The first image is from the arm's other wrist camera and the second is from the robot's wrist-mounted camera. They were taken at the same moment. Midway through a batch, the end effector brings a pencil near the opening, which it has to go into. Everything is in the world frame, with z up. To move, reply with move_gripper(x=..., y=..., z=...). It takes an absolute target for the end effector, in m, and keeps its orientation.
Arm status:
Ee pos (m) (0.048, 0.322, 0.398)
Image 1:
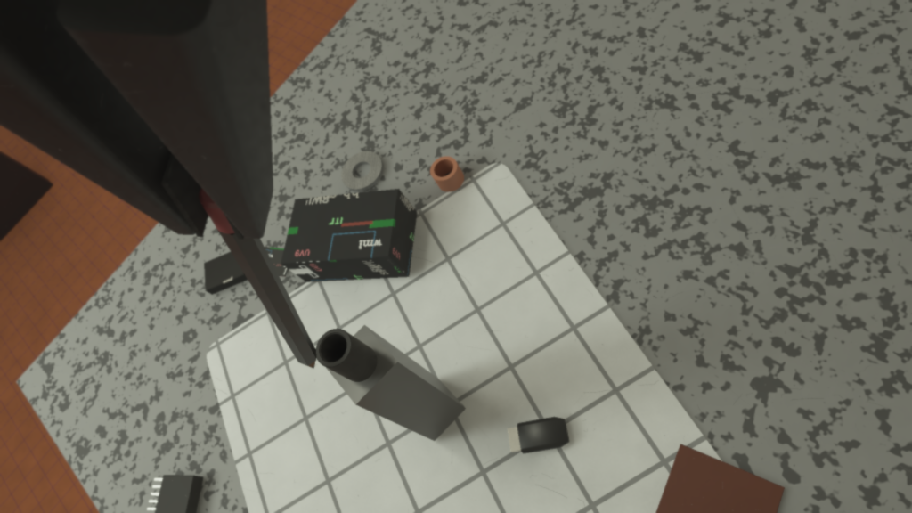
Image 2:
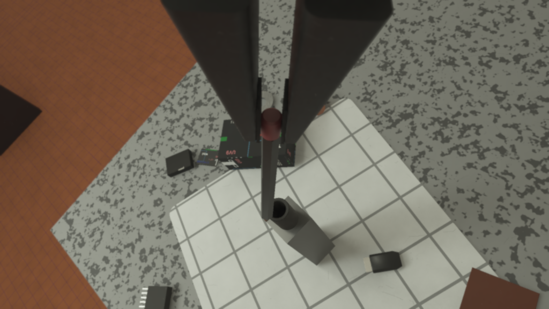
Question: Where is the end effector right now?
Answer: (0.048, 0.322, 0.398)
